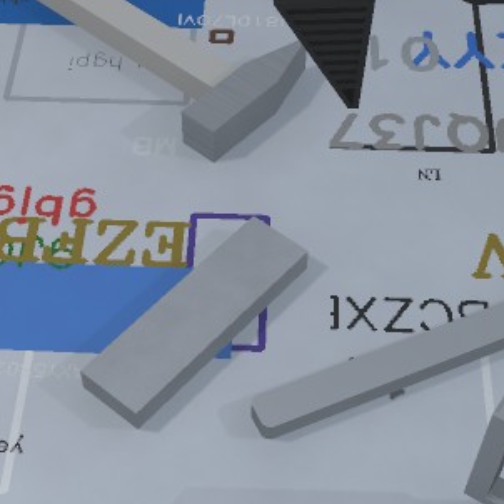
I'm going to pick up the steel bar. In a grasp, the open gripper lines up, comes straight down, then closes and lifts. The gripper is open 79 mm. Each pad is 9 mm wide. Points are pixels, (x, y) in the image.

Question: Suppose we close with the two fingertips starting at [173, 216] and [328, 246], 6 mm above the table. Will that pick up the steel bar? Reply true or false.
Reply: false
